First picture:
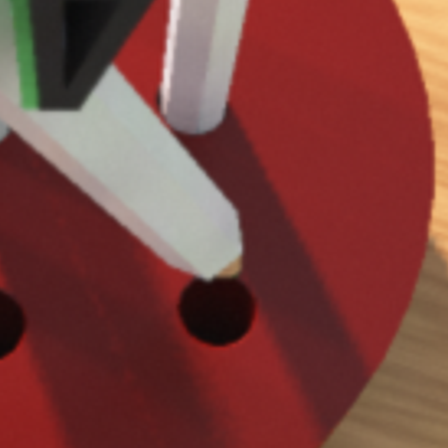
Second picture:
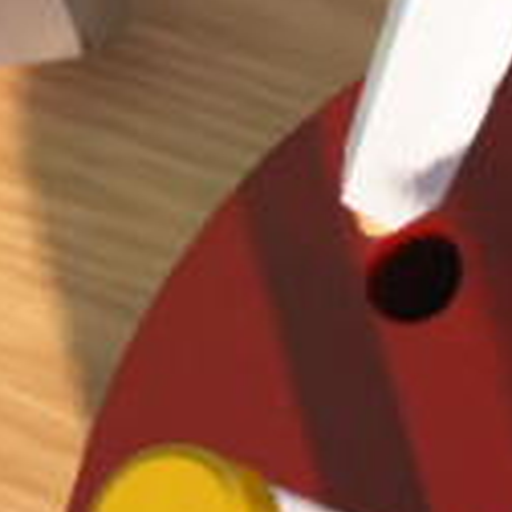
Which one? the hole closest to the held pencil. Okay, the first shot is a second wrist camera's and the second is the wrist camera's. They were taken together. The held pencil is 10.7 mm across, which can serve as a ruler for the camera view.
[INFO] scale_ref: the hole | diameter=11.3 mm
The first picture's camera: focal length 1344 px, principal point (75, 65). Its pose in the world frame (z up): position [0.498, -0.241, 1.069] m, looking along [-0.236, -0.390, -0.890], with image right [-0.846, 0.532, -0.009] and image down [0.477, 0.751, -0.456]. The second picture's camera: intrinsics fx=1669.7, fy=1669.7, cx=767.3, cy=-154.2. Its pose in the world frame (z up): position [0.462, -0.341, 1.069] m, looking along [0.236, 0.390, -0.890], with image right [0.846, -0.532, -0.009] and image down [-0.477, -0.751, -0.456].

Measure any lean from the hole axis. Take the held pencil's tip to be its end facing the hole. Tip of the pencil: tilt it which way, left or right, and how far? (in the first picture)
16° to the left
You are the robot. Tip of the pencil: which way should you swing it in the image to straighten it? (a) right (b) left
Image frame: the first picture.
b
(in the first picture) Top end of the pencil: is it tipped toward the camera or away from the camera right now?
toward
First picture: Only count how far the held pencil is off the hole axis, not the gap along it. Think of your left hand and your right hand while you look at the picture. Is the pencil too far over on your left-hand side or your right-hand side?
It's too far over on the right-hand side.
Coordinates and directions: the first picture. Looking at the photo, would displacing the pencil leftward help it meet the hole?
Yes
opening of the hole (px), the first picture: (217, 308)
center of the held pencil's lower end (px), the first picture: (236, 272)
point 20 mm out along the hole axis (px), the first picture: (230, 265)
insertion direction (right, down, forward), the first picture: [0.01, 0.46, 0.89]
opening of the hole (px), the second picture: (412, 272)
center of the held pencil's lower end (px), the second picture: (369, 234)
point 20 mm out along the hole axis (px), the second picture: (374, 228)
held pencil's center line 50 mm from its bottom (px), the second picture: (443, 46)
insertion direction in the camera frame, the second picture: [0.01, 0.46, 0.89]
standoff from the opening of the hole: 17 mm
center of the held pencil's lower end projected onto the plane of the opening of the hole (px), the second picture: (402, 271)
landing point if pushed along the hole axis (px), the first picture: (225, 309)
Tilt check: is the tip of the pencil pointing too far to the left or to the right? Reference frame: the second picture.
left
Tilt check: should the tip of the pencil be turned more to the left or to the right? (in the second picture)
right
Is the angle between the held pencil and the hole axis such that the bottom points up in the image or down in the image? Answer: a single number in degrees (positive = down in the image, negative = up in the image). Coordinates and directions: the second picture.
4
